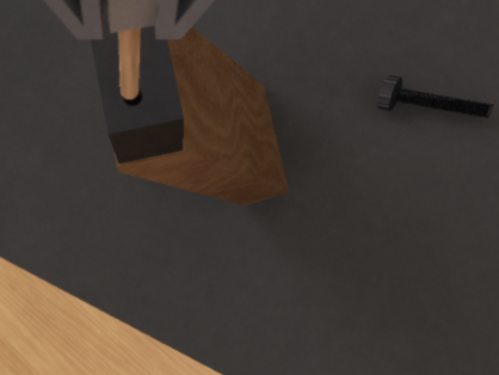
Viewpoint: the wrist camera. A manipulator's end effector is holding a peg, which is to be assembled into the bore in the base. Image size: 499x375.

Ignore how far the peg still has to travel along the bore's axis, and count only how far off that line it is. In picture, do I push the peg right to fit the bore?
Yes
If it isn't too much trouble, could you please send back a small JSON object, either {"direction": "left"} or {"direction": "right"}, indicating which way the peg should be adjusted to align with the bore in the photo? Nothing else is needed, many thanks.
{"direction": "right"}
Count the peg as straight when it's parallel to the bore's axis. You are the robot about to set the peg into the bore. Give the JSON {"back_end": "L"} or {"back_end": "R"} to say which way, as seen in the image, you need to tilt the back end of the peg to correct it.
{"back_end": "L"}
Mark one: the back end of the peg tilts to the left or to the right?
right
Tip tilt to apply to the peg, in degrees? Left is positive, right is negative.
-5°
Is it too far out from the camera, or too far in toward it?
Too far in toward the camera, 2.7 mm.
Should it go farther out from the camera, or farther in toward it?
Farther out from the camera, 2.7 mm.
